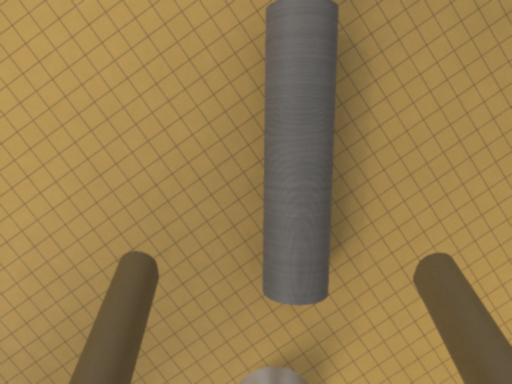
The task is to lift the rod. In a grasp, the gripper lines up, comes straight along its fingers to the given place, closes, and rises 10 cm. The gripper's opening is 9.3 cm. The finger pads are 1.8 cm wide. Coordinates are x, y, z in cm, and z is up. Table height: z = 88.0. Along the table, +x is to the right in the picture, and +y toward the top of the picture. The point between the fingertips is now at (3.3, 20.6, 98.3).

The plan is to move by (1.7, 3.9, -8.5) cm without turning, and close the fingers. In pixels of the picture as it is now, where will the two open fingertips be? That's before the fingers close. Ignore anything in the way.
(219, 153) and (380, 154)

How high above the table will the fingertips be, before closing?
1.8 cm

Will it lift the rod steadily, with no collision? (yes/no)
yes

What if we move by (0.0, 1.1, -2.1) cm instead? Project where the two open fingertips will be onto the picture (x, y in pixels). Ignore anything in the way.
(169, 227) and (393, 229)

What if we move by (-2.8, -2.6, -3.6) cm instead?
(117, 297) and (318, 297)

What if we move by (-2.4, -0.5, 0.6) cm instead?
(83, 289) and (352, 290)

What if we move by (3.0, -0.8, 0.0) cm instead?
(241, 290) and (493, 290)

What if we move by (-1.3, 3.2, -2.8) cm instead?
(139, 174) and (359, 176)

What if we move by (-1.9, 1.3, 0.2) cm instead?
(99, 238) and (367, 239)

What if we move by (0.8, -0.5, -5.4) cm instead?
(199, 242) and (382, 243)

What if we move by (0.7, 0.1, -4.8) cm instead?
(195, 233) and (385, 234)
